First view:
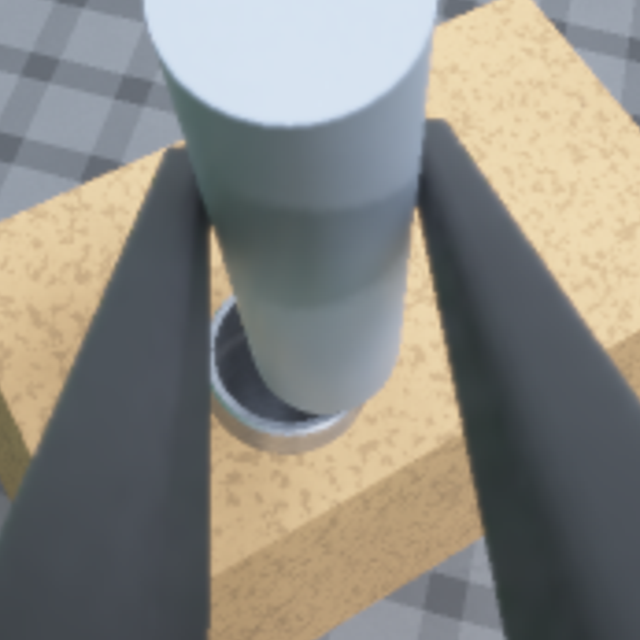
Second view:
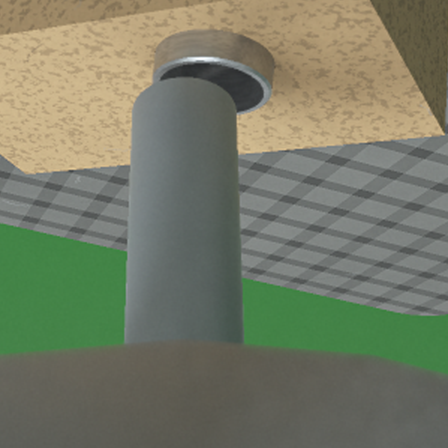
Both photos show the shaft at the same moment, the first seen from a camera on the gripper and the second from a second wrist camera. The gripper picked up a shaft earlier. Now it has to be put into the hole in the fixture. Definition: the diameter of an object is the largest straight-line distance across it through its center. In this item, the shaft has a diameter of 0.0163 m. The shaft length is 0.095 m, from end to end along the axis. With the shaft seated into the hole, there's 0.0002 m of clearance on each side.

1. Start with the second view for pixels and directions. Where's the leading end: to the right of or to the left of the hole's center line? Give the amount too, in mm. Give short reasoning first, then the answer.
Leading end at (184, 113), hole at (211, 89)
Gap along the axis ≈ 5.2 mm
Pushed straight in, it lands at (188, 83)
Its miss has a component of 23.9 px left
Scale that way ≈ 6.36 px/mm
Offset = 23.9 / 6.36 = 3.8 mm
So: Left, 3.8 mm

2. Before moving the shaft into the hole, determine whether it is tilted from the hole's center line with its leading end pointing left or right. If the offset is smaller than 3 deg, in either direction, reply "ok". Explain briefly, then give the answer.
Leading end at (184, 113)
30 mm back along its center line: (184, 274)
If it were straight, that would be at (160, 296)
The difference has a component of 20.5 px right
At about 6.95 px/mm, that's 20.5 / 6.95 = 2.9 mm
Its tail end leans asin(2.9 / 30) = 6° that way, so its leading end points left
So: Left

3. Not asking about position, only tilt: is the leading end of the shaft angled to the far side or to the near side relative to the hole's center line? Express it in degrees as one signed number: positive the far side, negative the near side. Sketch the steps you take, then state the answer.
If it were straight, the shaft would be seen about 64° from end-on
It's seen about 48° from end-on
Its tail end leans 64 - 48 = 16° to the near side, so its leading end points to the far side
So: 16

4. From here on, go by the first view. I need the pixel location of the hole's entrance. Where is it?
(288, 350)

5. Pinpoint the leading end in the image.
(325, 335)

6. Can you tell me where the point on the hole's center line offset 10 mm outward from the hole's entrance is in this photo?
(293, 306)

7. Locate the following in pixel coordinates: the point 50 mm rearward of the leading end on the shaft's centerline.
(313, 209)

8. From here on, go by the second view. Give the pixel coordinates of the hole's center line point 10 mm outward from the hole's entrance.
(204, 147)

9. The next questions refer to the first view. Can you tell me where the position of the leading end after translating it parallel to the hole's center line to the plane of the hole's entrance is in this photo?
(322, 358)

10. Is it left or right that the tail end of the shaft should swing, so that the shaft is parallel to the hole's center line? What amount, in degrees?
Right, 3 deg

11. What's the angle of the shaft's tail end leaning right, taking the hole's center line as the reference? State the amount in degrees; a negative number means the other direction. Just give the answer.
-3
